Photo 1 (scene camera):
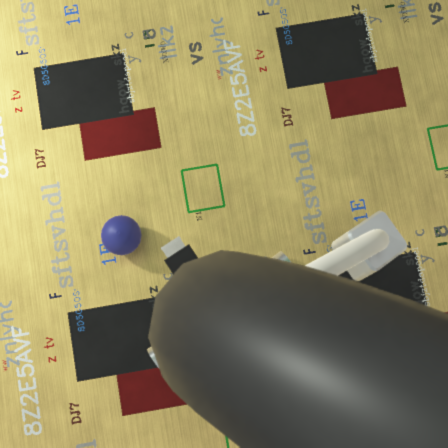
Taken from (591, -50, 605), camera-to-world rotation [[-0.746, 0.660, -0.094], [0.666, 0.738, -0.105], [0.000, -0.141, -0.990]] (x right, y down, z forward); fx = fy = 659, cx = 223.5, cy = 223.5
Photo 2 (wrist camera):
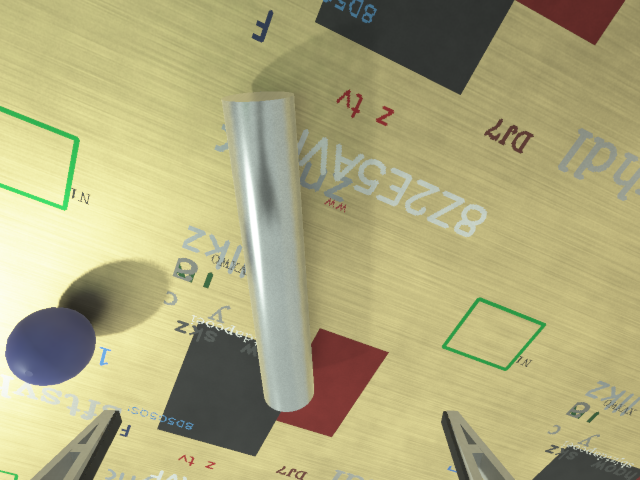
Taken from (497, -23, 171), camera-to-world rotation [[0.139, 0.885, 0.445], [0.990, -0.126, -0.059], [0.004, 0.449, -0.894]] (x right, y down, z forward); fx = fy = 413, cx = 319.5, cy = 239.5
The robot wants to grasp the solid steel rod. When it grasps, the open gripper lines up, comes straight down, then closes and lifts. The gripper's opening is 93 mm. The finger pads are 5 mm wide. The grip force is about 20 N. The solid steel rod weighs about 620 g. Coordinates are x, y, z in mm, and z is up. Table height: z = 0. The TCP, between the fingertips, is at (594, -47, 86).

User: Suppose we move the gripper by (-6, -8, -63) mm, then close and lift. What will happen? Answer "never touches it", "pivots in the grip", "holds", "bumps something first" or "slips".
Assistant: slips

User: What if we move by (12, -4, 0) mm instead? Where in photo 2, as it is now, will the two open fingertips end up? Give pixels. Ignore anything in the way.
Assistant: (122, 444) and (429, 444)

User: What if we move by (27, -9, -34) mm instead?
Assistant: (161, 394) and (396, 395)
